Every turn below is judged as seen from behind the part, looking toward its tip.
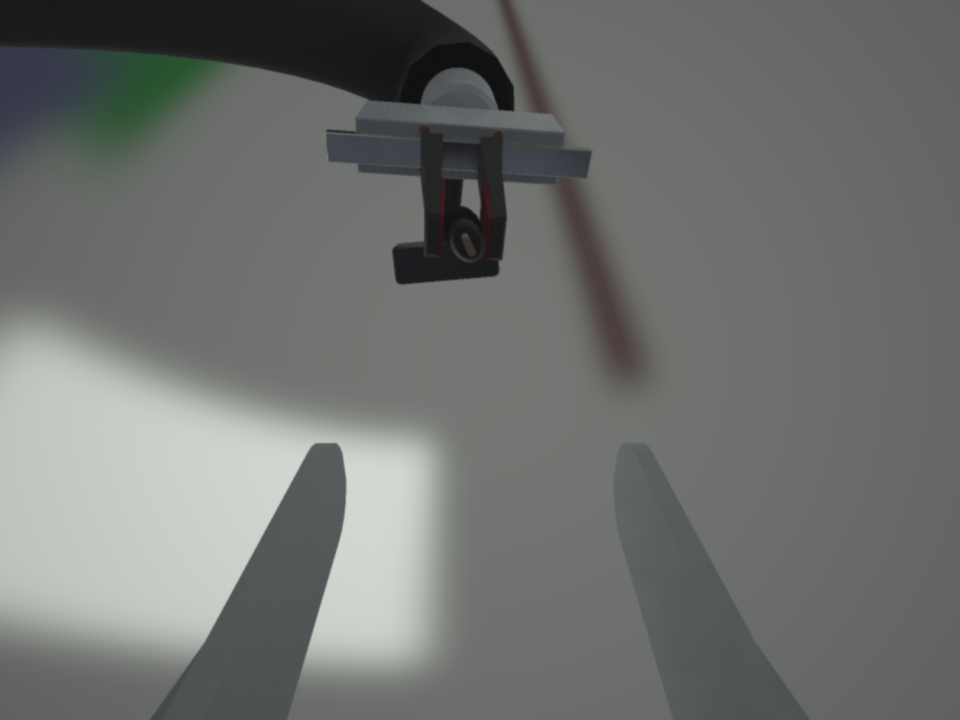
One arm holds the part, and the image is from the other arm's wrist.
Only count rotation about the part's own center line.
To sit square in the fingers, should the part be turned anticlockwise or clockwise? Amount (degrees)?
anticlockwise, 28°

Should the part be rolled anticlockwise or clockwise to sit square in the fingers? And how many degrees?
anticlockwise, 28°
